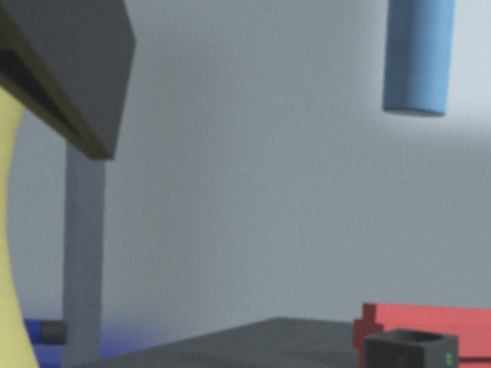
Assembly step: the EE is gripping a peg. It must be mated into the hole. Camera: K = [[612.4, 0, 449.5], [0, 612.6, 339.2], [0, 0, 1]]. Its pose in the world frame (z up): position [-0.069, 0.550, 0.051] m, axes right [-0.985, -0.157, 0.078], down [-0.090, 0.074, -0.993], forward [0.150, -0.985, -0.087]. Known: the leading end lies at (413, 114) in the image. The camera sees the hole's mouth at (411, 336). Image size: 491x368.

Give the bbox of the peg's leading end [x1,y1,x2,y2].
[383, 110, 443, 117]
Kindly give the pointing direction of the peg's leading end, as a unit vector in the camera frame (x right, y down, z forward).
[-0.09, 0.96, 0.25]
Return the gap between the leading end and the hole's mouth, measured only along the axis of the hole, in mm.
58
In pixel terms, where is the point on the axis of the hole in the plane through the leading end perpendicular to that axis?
(407, 114)
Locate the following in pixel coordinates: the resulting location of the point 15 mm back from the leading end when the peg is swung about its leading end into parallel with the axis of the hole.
(412, 50)
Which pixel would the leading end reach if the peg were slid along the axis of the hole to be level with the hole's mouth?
(416, 336)
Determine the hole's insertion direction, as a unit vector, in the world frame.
[-0.06, -0.14, -0.99]
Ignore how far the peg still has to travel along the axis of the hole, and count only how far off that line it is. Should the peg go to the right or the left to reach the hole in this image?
The left
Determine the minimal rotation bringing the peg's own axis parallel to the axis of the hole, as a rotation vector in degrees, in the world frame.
[2, 6, -1]
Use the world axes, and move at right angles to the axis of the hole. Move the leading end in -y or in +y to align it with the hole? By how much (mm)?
1 mm -y
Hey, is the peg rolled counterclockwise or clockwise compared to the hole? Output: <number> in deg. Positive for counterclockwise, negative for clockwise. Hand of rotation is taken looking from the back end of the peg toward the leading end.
-8.3
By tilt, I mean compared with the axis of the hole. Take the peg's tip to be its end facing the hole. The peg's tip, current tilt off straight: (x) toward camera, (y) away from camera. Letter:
y
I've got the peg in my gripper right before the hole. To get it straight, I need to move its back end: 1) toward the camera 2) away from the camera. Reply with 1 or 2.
2
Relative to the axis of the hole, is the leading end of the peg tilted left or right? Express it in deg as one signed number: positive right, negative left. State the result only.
-5.2
